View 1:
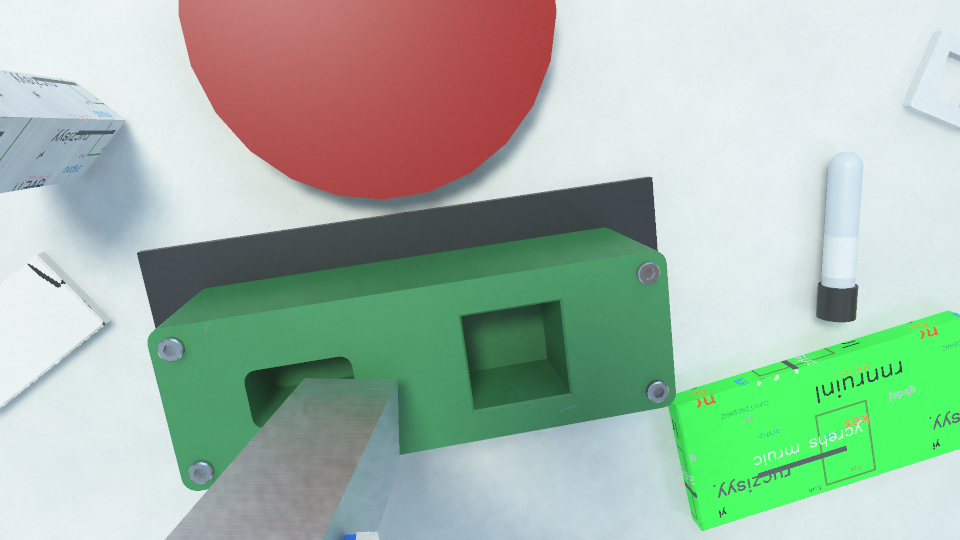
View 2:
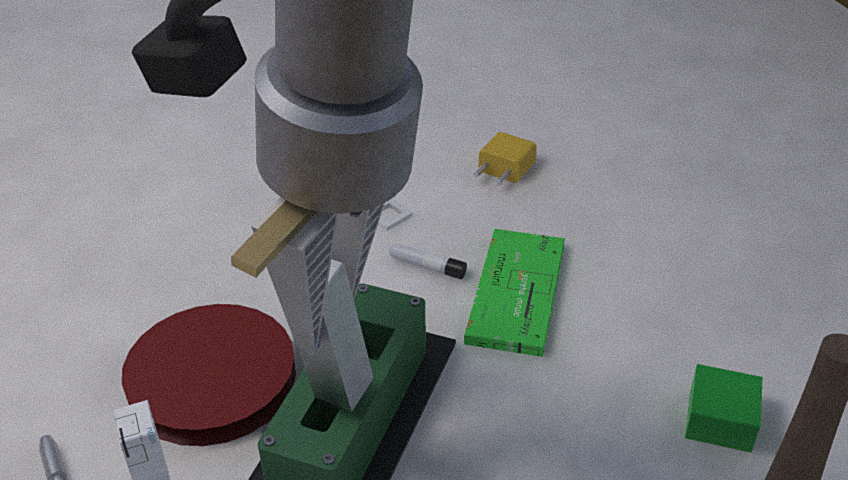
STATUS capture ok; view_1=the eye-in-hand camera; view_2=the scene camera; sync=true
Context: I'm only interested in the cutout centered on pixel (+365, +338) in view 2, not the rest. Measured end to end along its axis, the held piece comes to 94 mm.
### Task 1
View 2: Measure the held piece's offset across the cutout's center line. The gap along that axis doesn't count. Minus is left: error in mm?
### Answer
-13.5 mm

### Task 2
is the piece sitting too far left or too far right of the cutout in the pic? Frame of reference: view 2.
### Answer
too far left

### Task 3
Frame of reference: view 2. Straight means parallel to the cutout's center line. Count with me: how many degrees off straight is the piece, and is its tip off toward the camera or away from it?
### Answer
7 degrees, away from the camera.

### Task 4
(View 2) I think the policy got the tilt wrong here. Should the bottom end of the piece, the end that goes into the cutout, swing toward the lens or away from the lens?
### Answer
toward

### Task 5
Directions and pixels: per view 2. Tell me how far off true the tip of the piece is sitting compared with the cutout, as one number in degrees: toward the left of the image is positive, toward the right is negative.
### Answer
-6°

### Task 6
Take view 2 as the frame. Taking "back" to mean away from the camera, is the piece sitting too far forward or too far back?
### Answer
too far forward

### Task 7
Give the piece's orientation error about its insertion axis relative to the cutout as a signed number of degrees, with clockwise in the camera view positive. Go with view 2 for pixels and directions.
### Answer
8°

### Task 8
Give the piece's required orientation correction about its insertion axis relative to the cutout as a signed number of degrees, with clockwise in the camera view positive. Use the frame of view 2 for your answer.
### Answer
-8°
